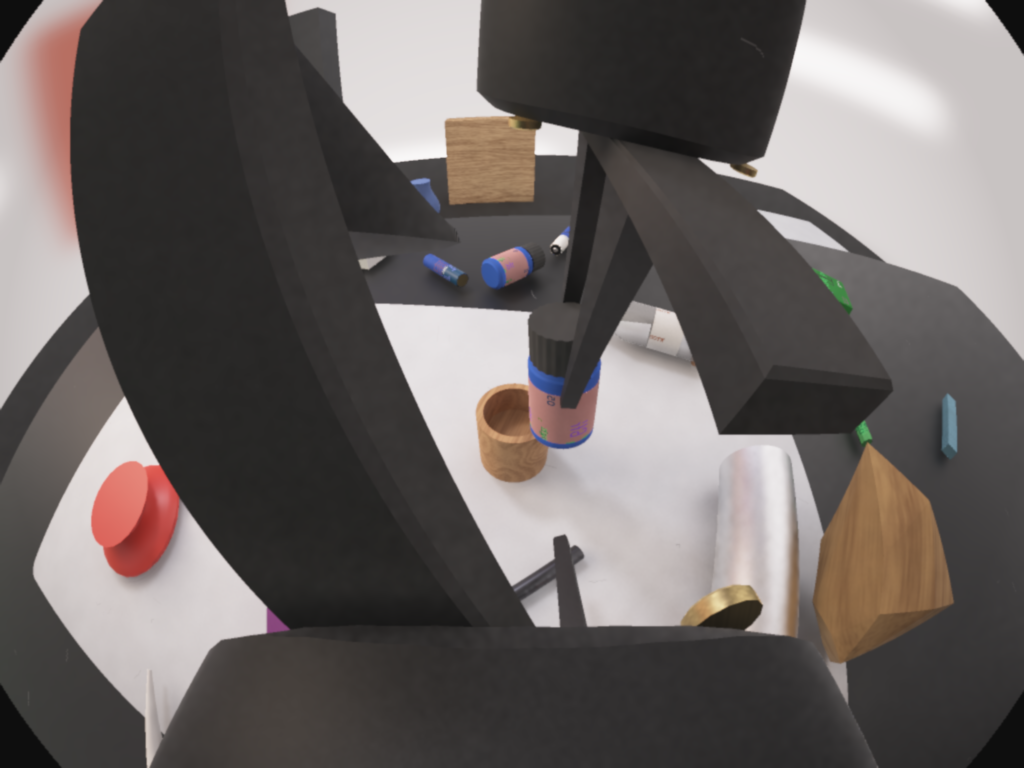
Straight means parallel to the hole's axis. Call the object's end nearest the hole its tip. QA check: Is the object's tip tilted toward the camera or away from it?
The tip is tilted 5° toward the camera.

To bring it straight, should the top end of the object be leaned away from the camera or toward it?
Lean it 5 degrees toward the camera.

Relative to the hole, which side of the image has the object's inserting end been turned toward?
Right

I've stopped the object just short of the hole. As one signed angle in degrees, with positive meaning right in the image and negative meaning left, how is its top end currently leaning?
-4°

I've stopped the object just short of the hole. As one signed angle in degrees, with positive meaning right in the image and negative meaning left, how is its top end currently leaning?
-4°

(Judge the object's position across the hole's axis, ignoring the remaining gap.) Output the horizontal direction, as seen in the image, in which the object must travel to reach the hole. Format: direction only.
left

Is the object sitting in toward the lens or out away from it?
in
